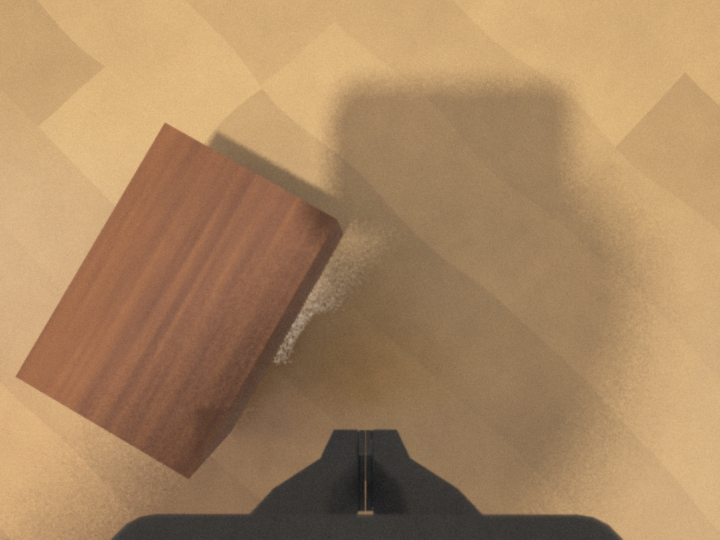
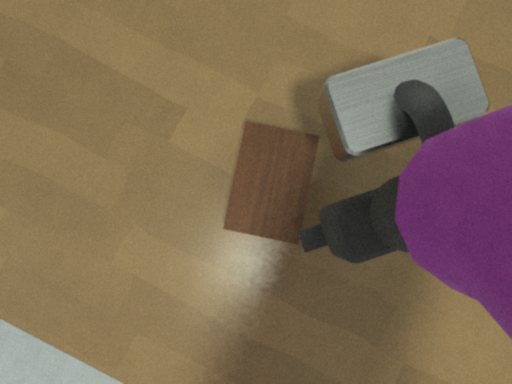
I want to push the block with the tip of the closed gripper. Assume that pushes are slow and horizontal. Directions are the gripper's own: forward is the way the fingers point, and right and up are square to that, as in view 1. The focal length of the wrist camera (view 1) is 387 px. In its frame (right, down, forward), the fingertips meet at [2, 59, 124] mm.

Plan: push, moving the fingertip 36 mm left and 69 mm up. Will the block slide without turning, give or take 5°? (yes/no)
no

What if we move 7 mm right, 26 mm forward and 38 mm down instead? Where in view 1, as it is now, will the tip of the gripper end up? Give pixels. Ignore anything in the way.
[384, 525]

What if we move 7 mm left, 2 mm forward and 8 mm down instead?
[344, 476]

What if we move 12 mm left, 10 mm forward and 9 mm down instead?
[330, 467]

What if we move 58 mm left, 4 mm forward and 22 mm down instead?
[191, 516]
